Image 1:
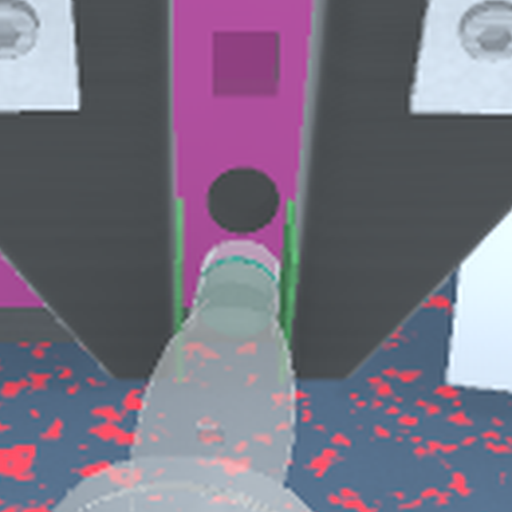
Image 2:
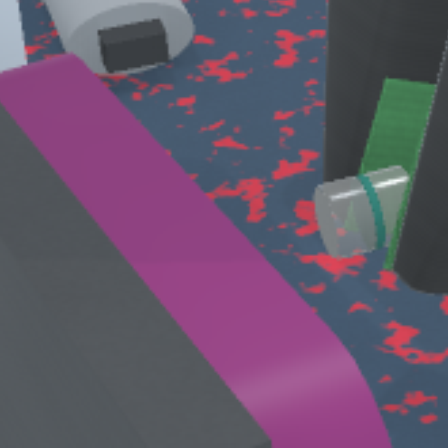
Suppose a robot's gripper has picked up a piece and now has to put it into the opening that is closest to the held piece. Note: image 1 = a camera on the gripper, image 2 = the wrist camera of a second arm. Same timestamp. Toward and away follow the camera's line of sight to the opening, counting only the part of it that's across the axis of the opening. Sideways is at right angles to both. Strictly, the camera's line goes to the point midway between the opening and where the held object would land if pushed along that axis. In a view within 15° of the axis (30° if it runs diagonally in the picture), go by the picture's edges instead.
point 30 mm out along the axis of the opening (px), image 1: (255, 323)

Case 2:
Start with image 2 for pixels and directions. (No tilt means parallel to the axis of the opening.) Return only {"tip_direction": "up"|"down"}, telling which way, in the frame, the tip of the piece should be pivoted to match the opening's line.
{"tip_direction": "down"}

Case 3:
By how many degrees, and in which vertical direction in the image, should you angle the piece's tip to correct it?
3.2° down
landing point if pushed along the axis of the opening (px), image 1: (233, 180)
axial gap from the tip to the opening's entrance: 25 mm
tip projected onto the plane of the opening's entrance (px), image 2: (121, 287)
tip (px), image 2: (326, 222)

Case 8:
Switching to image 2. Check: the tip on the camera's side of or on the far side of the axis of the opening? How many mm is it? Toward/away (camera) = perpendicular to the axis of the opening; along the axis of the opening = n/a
2 mm to the camera's side

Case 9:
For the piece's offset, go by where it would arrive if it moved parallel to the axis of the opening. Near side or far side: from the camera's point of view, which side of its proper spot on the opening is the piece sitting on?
Near side
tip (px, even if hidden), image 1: (241, 274)
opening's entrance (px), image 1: (243, 200)
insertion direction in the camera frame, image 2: [-0.92, 0.20, -0.33]

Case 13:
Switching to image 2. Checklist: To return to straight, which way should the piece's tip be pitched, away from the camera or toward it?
The tip should be pitched 5.8° toward the camera.
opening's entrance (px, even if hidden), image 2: (120, 303)
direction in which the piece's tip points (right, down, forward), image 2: [-0.96, 0.18, -0.22]
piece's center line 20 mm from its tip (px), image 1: (224, 377)

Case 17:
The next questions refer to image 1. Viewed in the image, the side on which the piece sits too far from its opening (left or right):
Left

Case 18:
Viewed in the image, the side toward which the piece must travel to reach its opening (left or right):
Right
